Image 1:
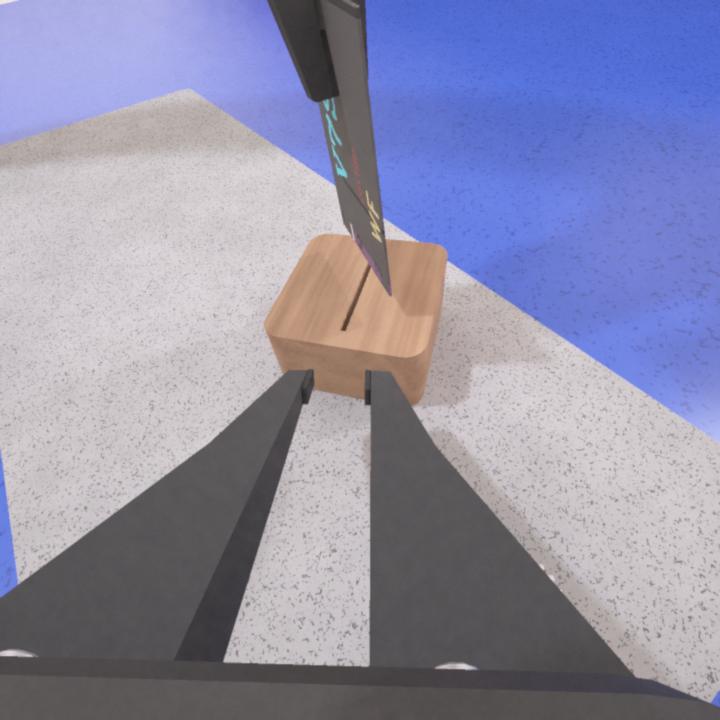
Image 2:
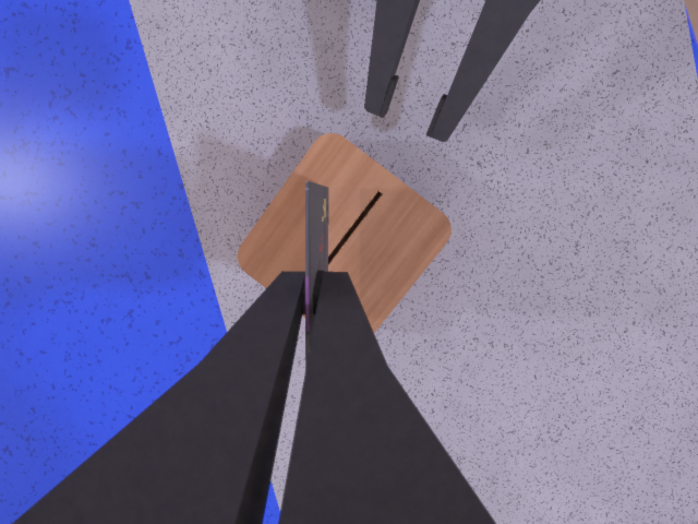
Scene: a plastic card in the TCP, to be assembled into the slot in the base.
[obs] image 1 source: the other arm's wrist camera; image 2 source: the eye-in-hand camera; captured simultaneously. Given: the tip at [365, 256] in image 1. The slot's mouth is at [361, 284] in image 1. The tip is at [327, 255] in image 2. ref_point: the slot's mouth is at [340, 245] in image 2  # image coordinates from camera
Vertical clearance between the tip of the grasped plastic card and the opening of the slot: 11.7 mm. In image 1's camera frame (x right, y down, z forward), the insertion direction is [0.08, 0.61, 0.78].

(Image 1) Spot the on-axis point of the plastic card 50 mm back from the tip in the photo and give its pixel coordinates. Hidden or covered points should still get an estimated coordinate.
[344, 134]

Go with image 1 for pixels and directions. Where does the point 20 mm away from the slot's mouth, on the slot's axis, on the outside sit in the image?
[357, 246]

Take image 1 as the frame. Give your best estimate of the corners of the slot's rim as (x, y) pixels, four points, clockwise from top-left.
[374, 246], [378, 247], [345, 329], [340, 329]

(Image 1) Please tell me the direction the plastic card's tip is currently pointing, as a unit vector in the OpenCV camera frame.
[0.14, 0.58, 0.80]

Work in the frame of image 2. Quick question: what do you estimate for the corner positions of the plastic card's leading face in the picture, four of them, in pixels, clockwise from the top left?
[326, 190], [328, 190], [328, 318], [325, 318]

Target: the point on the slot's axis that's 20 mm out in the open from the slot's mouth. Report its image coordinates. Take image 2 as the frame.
[334, 251]

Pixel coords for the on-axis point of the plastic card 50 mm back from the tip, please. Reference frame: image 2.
[318, 276]

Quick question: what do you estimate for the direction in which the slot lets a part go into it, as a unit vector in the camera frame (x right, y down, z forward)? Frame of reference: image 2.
[0.10, -0.14, 0.99]

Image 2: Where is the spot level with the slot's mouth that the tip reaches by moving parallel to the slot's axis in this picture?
[330, 252]

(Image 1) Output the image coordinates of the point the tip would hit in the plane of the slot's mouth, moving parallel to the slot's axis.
[367, 278]

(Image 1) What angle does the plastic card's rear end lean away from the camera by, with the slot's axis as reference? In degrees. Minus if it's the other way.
-2

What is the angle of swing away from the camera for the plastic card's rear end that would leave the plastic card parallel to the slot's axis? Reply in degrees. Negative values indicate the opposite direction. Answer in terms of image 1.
2

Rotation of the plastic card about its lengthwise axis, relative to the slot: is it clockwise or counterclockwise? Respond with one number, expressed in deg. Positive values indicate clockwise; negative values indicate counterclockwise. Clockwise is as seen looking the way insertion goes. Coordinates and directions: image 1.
-37

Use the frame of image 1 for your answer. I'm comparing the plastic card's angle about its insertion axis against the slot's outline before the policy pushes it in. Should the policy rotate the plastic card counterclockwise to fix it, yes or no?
No.

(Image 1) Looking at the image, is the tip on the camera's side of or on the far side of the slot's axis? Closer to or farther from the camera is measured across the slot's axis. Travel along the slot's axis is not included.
Far side

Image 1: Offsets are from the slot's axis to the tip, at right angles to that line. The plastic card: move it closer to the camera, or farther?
Closer

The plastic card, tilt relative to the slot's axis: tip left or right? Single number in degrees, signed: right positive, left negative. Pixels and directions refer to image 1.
4

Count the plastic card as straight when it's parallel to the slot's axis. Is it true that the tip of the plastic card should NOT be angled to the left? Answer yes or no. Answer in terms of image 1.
no

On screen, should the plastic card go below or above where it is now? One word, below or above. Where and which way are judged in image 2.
above

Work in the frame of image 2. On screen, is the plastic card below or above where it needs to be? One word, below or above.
below

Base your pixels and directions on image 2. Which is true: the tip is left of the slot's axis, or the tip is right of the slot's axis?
Left

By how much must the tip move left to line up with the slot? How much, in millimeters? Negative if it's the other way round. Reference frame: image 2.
-4
